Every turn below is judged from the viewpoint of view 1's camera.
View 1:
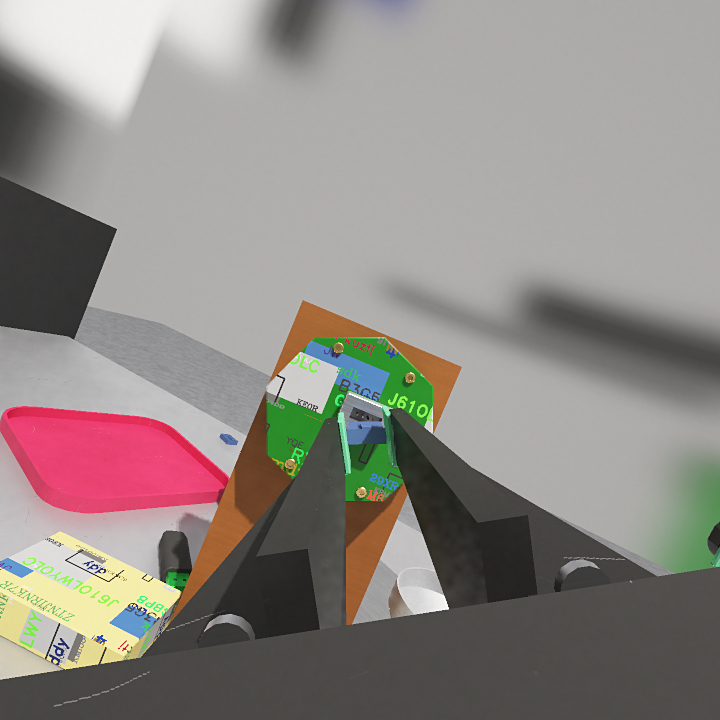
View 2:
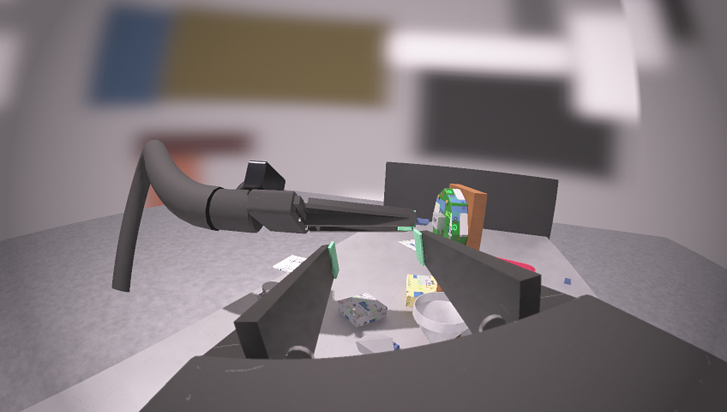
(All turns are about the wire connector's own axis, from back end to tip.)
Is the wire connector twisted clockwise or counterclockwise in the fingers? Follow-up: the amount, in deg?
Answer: Clockwise, 8°
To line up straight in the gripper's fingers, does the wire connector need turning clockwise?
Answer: No
